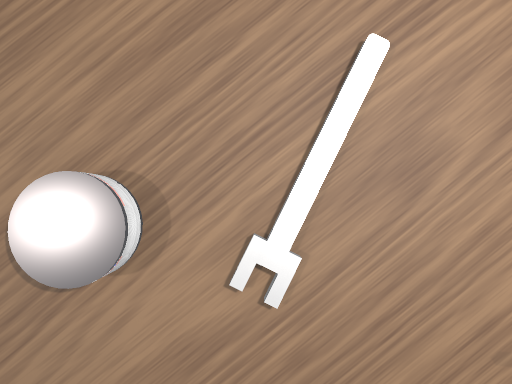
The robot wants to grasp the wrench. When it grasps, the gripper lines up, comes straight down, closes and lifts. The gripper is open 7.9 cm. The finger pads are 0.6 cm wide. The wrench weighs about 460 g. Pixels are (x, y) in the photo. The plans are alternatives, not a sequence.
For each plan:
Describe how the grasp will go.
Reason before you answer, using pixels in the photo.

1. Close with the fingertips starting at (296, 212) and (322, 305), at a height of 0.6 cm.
Way in: a finger hits the wrench at (300, 210).
Answer: A finger hits the wrench on the way in.

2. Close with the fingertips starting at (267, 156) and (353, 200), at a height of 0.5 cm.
Way in: clear.
The fingers overlap it by 0.7 cm from their tips.
Width at the pads: 1.9 cm
Once gripped, the pads press on it head-on.
Weight: about 460 g
Center of mass: (310, 178), 0.1 cm horizontally from the middle of where it's gripped
The pads can hold that.
Answer: It's held firmly, and lifts cleanly.

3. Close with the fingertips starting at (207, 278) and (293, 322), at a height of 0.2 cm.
Way in: clear.
Between the pads: nothing. They close 0.3 cm to the side of it.
Answer: The fingers miss it, and close on air.

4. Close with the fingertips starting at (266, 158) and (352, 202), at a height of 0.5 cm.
Way in: clear.
The fingers overlap it by 0.6 cm from their tips.
Width at the pads: 1.9 cm
Once gripped, the pads press on it head-on.
Weight: about 460 g
Center of mass: (310, 178), 0.2 cm horizontally from the middle of where it's gripped
The pads can hold that.
Answer: It's held firmly, and lifts cleanly.

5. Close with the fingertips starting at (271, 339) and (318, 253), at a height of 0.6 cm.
Way in: clear.
Between the pads: nothing. They close 0.6 cm to the side of it.
Answer: The fingers miss it, and close on air.

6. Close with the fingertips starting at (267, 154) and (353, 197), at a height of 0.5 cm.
Way in: clear.
The fingers overlap it by 0.6 cm from their tips.
Width at the pads: 1.9 cm
Once gripped, the pads press on it head-on.
Weight: about 460 g
Center of mass: (310, 178), 0.2 cm horizontally from the middle of where it's gripped
The pads can hold that.
Answer: It's held firmly, and lifts cleanly.
